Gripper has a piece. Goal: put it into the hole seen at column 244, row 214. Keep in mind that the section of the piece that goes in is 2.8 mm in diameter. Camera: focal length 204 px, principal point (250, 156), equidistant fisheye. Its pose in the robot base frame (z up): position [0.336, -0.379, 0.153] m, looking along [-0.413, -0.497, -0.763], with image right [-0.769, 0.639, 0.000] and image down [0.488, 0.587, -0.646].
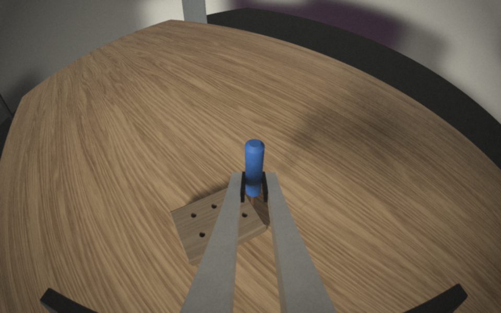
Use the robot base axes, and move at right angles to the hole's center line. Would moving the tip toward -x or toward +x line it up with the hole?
+x
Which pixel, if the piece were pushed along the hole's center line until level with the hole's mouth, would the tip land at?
(252, 210)
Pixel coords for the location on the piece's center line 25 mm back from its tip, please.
(253, 186)
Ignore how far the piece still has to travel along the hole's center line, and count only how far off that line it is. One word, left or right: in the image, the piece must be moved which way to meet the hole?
left
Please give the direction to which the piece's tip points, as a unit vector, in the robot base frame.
[0.01, 0.00, -1.00]
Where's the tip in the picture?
(252, 205)
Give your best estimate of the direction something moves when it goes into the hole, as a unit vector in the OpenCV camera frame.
[0.00, 0.65, 0.76]
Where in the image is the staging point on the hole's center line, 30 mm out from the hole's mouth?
(243, 194)
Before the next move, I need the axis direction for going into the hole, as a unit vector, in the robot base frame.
[0.00, 0.00, -1.00]
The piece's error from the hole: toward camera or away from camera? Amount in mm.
Away from camera, 3.5 mm.
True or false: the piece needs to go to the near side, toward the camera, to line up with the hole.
True
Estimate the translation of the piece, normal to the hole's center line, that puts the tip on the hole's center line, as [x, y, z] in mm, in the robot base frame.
[6.8, -0.9, 0.0]
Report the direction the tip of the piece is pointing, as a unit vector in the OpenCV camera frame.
[-0.01, 0.65, 0.76]
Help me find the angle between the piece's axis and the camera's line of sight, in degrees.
27
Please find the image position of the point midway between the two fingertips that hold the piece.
(253, 176)
